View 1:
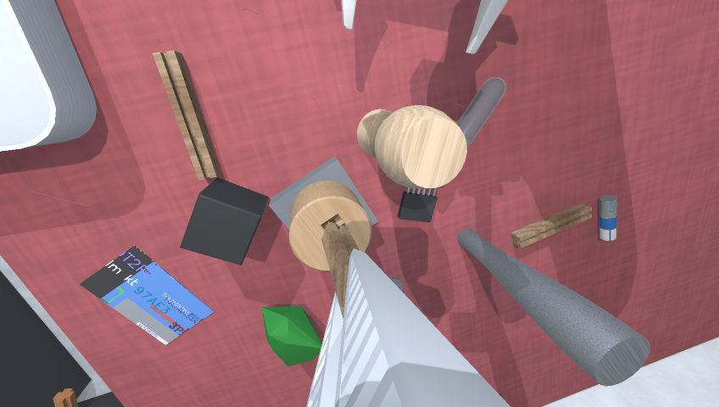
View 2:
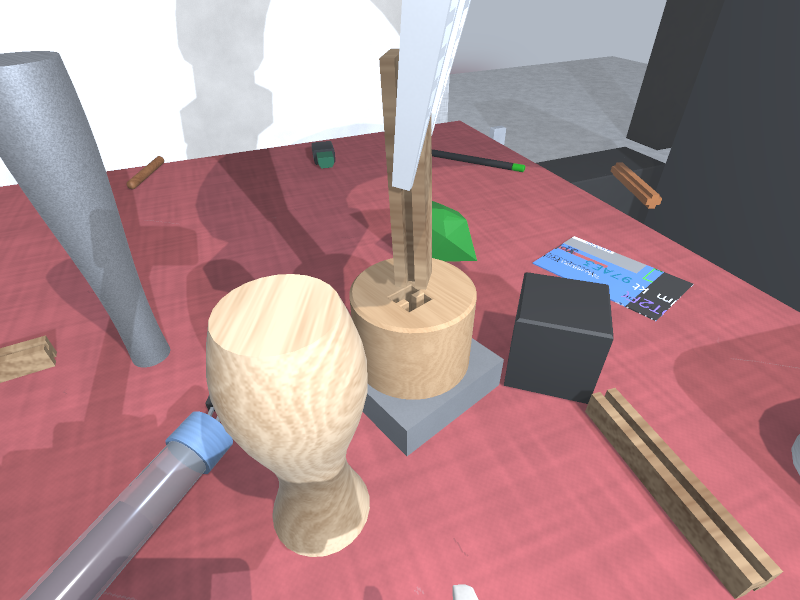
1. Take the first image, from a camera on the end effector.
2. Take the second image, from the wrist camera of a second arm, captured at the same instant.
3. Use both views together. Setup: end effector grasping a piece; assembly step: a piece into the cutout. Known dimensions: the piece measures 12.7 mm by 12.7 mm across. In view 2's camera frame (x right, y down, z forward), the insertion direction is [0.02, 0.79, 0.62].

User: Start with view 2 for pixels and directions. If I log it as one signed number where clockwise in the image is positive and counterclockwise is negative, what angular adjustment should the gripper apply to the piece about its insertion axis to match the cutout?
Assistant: 34.9°
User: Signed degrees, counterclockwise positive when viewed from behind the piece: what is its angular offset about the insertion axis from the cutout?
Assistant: +34.9
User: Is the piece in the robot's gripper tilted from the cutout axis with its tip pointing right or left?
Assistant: right
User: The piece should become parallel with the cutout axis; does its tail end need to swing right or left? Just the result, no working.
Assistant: right
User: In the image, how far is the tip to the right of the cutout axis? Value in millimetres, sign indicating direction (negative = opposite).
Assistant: 1.5
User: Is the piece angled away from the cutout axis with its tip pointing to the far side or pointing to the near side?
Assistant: far side
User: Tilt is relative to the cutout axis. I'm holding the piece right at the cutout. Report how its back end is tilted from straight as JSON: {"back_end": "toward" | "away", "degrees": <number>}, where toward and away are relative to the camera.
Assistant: {"back_end": "toward", "degrees": 2.1}
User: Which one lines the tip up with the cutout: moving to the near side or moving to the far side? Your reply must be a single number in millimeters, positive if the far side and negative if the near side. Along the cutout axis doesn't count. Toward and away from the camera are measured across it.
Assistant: 0.1
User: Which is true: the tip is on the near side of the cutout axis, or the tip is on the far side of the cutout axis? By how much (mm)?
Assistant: 0.1 mm to the near side
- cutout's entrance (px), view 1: (334, 227)
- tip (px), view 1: (334, 233)
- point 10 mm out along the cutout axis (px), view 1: (336, 233)
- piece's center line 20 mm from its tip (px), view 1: (340, 247)
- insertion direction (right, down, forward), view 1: [-0.20, -0.33, 0.92]
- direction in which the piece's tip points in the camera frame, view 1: [-0.24, -0.30, 0.92]
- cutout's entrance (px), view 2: (410, 297)
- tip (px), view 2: (413, 278)
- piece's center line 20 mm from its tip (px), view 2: (412, 236)
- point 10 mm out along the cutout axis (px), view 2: (410, 278)
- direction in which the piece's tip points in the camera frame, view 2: [0.06, 0.76, 0.64]
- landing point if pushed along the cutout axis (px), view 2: (413, 297)
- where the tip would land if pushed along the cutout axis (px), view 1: (332, 226)
